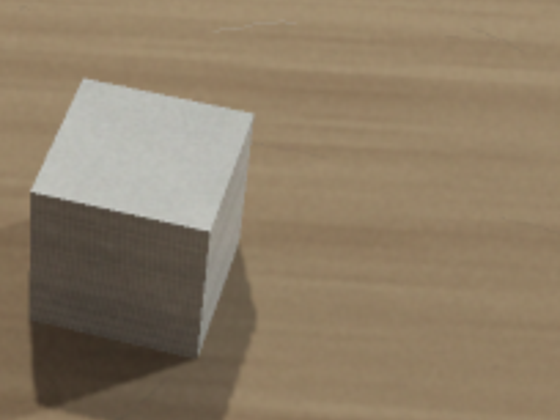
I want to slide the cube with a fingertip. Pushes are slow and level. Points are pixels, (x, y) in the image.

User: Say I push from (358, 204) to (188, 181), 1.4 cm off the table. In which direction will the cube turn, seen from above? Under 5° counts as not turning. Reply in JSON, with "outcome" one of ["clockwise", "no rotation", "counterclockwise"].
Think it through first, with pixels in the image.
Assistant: In the image, it goes mostly left.
The center of mass is at (140, 218). Projected to the push's height, it's at (140, 213).
The push's line passes above the center of mass.
Pushing left, above the center of mass, turns it counterclockwise.
Answer: {"outcome": "counterclockwise"}
